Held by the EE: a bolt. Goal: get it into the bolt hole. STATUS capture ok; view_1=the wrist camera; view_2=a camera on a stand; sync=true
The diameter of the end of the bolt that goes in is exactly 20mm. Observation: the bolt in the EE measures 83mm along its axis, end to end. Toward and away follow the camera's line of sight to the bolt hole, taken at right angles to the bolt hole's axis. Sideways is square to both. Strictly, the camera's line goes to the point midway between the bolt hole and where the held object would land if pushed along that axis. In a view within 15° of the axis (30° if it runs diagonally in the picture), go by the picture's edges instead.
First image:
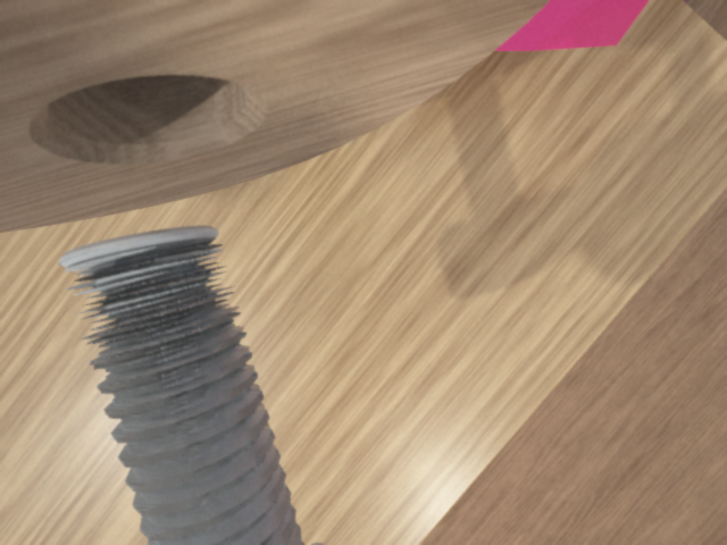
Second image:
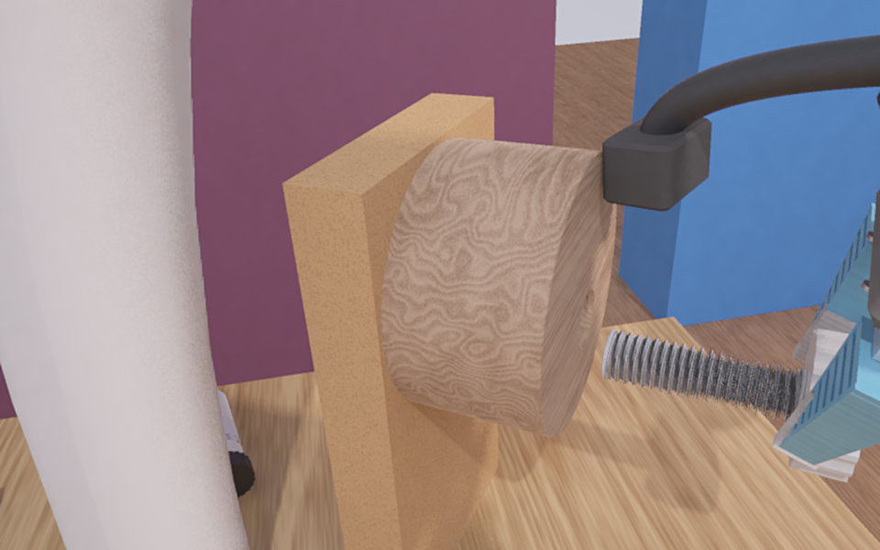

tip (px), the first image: x=144, y=241
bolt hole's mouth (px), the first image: x=163, y=128
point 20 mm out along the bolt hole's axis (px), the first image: x=214, y=291
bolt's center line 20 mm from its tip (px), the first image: x=184, y=379
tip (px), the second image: x=607, y=353
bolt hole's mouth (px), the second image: x=586, y=319
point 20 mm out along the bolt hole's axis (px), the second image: x=638, y=329
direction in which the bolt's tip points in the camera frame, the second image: [-0.89, -0.18, 0.42]
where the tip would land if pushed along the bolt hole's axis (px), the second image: x=579, y=347
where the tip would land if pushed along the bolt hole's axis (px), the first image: x=119, y=163
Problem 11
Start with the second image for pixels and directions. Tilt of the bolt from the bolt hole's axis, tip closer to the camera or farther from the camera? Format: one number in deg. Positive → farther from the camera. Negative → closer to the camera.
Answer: +2
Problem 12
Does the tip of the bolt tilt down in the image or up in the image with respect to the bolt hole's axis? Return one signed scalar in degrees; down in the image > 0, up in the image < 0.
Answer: -1
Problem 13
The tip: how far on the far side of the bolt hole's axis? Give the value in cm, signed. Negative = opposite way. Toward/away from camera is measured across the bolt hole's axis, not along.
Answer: -0.42
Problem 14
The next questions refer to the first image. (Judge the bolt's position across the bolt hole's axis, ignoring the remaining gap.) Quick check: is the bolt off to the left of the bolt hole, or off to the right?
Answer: It's off to the left.
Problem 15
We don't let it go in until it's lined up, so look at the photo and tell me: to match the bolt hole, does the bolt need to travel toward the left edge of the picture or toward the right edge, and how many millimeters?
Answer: Toward the right edge, 6.0 mm
